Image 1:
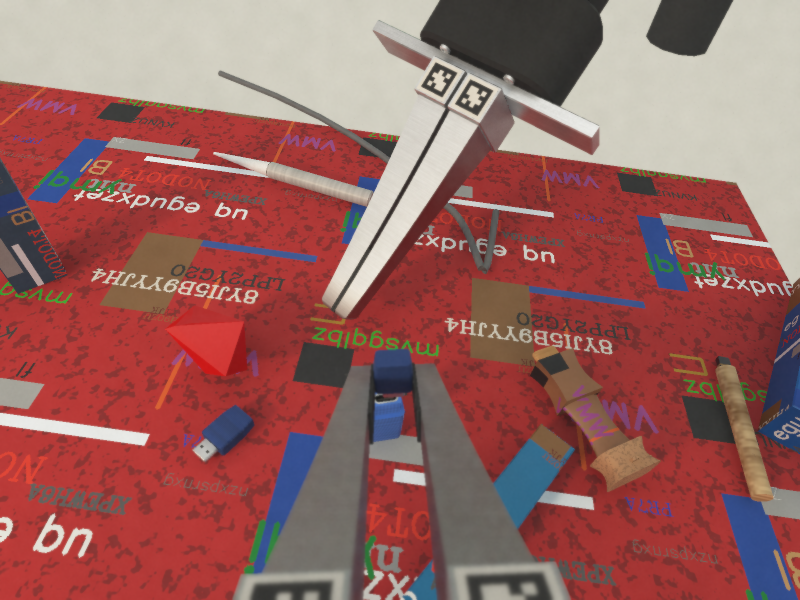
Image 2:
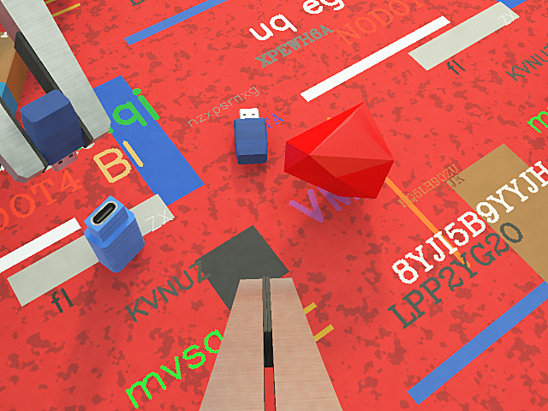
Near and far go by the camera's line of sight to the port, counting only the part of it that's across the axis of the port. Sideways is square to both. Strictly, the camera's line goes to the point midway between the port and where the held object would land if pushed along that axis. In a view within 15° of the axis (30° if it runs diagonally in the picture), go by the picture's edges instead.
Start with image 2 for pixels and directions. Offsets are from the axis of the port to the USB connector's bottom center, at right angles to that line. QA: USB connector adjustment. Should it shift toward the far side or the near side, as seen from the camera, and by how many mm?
Near side, 9.2 mm

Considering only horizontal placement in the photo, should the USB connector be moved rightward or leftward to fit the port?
It should be moved rightward.

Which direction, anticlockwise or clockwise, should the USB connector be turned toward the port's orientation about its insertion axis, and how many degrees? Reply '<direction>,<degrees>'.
anticlockwise,8.1

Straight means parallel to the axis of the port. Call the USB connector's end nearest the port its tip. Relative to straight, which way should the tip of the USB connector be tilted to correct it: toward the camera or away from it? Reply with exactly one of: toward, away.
away

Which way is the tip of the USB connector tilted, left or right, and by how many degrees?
Left, 4.9 degrees

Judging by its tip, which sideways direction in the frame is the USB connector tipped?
Left
